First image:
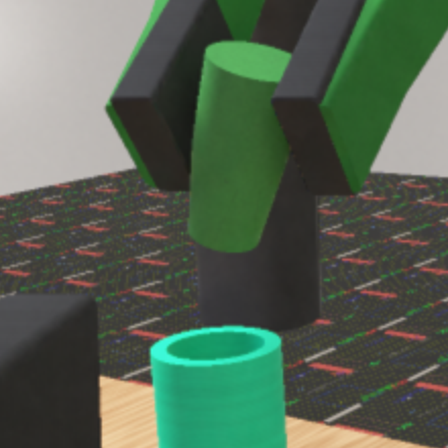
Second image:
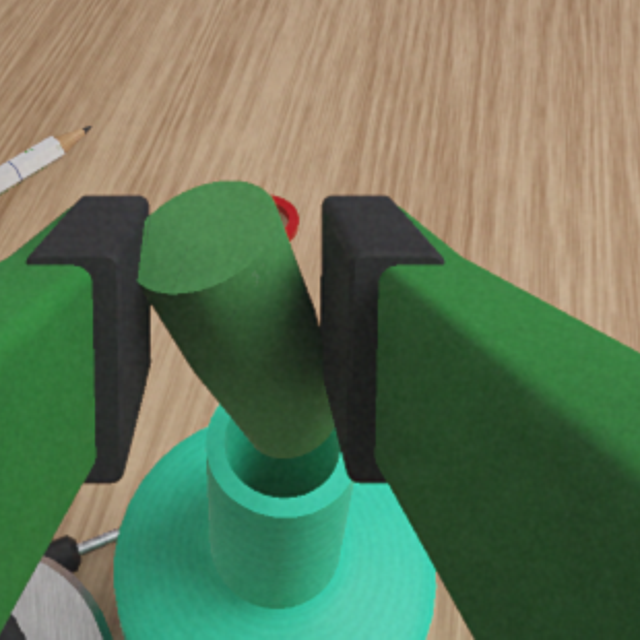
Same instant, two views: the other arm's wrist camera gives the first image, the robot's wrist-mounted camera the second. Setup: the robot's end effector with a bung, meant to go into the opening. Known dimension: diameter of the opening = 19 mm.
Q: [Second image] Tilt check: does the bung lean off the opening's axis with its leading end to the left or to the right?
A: Right
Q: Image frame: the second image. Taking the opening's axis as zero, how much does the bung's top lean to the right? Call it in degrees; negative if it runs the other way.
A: -20
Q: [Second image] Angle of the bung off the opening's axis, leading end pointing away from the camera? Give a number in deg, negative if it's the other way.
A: -6
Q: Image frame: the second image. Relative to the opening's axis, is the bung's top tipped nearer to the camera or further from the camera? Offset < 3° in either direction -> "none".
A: Further
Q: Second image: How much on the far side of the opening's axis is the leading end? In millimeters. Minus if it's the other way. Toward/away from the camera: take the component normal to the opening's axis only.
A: -6.8
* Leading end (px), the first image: [223, 234]
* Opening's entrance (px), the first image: [215, 345]
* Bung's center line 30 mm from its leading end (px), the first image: [251, 94]
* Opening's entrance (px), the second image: [282, 442]
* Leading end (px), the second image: [292, 415]
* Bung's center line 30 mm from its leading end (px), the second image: [220, 271]
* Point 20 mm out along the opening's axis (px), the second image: [287, 374]
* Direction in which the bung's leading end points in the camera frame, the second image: [0.33, 0.76, 0.55]
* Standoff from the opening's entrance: 20.4 mm
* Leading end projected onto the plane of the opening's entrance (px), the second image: [286, 482]
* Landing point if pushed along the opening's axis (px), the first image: [230, 335]
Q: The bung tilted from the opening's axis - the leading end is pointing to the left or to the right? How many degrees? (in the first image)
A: Left, 13°
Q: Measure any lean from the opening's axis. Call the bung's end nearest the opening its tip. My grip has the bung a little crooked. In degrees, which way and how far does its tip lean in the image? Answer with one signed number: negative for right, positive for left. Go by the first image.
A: 13°
